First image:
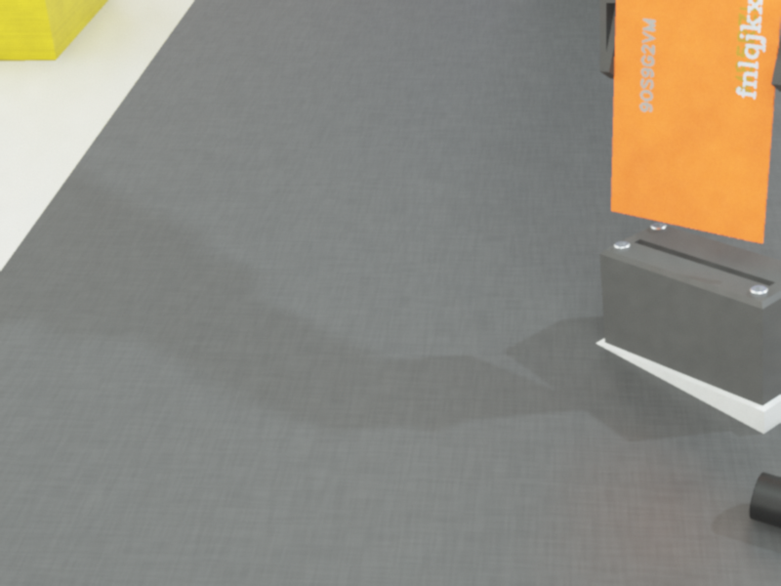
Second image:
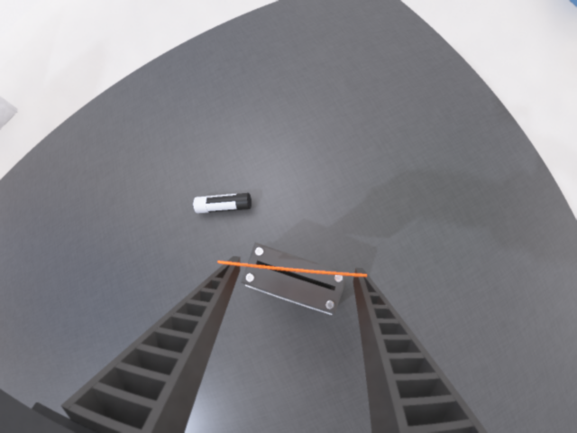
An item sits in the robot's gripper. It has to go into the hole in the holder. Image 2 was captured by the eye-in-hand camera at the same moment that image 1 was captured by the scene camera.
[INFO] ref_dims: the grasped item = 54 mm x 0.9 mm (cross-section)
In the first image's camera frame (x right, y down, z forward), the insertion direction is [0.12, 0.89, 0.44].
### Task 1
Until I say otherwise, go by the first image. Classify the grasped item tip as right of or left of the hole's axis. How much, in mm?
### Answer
5 mm left
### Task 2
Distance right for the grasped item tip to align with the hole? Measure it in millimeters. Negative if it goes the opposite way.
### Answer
5
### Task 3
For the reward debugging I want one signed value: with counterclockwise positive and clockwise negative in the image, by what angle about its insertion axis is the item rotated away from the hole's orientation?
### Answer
13.2°
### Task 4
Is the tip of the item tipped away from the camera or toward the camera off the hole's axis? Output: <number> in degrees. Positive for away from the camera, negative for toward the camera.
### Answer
-1.8
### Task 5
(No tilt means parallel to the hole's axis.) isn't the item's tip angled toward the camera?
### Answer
yes
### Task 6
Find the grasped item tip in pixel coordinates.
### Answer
(684, 226)
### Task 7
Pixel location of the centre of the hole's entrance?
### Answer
(701, 261)
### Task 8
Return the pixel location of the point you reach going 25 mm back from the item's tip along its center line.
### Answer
(688, 154)
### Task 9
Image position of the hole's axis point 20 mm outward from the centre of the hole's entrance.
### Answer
(700, 206)
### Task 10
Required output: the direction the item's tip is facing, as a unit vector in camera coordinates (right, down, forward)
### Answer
[0.05, 0.90, 0.42]
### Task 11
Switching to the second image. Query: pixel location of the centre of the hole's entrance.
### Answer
(295, 275)
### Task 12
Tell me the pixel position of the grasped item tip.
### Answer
(302, 271)
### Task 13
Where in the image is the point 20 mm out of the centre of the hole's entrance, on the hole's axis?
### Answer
(294, 274)
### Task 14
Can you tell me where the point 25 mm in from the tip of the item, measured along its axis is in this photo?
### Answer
(300, 271)
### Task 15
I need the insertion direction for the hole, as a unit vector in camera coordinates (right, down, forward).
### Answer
[0.04, 0.24, 0.97]
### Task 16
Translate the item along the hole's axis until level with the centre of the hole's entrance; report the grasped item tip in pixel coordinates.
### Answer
(302, 272)
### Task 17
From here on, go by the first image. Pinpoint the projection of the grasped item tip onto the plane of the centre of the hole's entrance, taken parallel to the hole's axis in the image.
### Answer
(685, 262)
